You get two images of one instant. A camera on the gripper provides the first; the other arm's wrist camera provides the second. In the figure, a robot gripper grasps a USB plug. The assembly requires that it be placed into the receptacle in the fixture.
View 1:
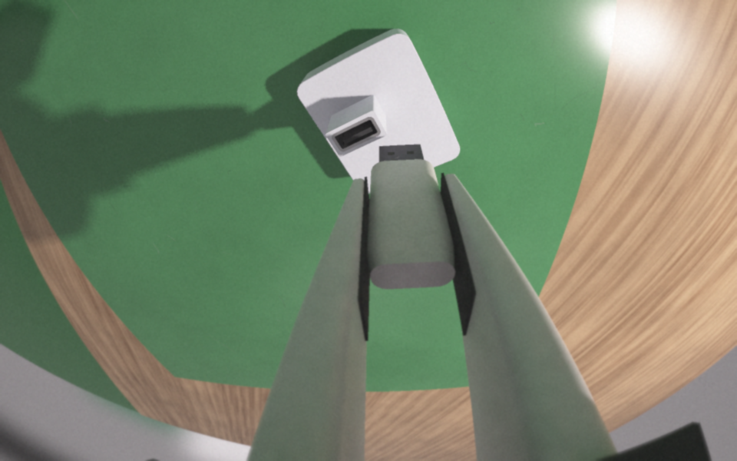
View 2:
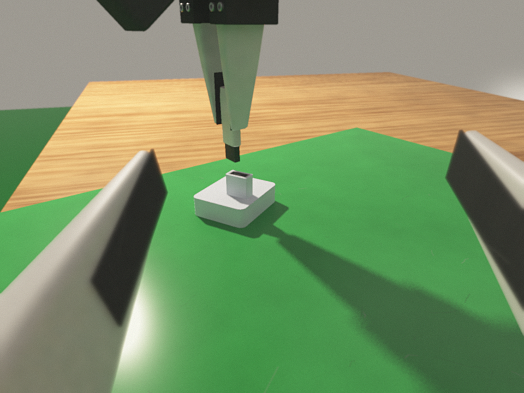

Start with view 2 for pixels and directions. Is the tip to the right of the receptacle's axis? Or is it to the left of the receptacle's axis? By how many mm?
left, 4.1 mm

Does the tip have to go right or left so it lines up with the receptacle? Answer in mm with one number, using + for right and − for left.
4.1

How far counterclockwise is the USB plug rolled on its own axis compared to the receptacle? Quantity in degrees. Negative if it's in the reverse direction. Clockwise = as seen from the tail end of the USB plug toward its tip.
-23

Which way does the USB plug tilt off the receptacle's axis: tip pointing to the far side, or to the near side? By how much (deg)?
far side, 1°

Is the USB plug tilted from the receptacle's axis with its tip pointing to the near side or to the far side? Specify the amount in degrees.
far side, 1°

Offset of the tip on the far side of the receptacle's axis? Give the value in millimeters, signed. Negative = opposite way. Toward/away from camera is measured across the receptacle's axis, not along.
12.6
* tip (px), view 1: (400, 151)
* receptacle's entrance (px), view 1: (356, 134)
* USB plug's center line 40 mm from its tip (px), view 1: (409, 241)
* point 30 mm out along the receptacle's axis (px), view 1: (349, 189)
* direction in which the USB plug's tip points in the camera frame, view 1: [0.03, -0.62, 0.78]
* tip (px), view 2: (232, 159)
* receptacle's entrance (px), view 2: (239, 174)
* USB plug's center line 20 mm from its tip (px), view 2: (231, 132)
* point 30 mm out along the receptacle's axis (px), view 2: (238, 131)
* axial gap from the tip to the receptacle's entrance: 5.9 mm
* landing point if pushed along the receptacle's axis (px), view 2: (233, 167)
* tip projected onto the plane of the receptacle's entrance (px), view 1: (398, 142)
